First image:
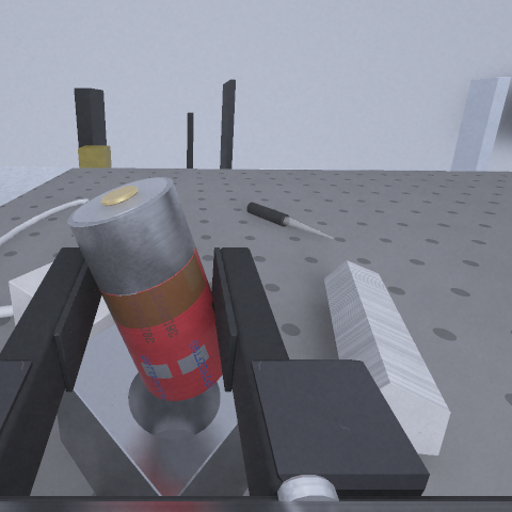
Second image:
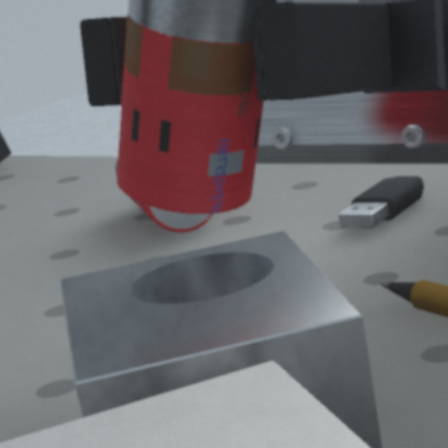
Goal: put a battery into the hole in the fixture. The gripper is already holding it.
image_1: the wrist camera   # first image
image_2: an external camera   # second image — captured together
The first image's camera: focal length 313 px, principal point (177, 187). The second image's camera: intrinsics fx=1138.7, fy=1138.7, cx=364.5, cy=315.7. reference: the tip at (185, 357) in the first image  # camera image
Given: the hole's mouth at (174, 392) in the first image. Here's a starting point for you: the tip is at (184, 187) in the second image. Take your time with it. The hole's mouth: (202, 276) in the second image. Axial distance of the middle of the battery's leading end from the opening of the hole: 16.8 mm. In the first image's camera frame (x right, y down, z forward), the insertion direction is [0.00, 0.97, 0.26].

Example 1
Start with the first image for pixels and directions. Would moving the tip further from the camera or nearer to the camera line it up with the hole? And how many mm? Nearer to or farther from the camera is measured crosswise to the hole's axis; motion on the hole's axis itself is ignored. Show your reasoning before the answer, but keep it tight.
The first image: tip at (185, 357), hole at (174, 392)
The second image: tip at (184, 187), hole at (202, 276)
Let g be the gap along the axis, d the offset away from the first image's camera, and s the offset to the right in the first image
s ≈ 3.3 mm
In the first image it looks 8.3 mm out along the axis: 0.67 g + 0.74 d - 0.02 s = 8.3
In the second image it looks 17.5 mm out along the axis: 0.95 g - 0.23 d + 0.2 s = 17.5
Solving: g = 16.8 mm, d = -3.9 mm
=> further, 3.9 mm

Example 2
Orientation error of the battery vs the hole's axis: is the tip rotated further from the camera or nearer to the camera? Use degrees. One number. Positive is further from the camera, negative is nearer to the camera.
3

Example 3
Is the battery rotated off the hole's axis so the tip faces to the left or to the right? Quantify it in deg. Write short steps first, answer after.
Tip at (185, 357)
50 mm back along its center line: (120, 197)
If it were straight, that would be at (187, 184)
The difference has a component of 66.2 px to the left
At about 4.19 px/mm, that's 66.2 / 4.19 = 15.8 mm
Its tail end leans asin(15.8 / 50) = 18° that way, so its tip points to the right
=> right, 18°
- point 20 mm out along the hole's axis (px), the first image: (174, 337)
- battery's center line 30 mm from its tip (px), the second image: (199, 34)
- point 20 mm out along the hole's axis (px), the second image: (182, 177)
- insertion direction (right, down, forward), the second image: [0.14, 0.92, 0.36]
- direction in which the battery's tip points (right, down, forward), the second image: [-0.16, 0.87, 0.47]
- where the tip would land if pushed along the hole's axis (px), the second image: (201, 268)
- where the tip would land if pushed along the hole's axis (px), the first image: (185, 404)
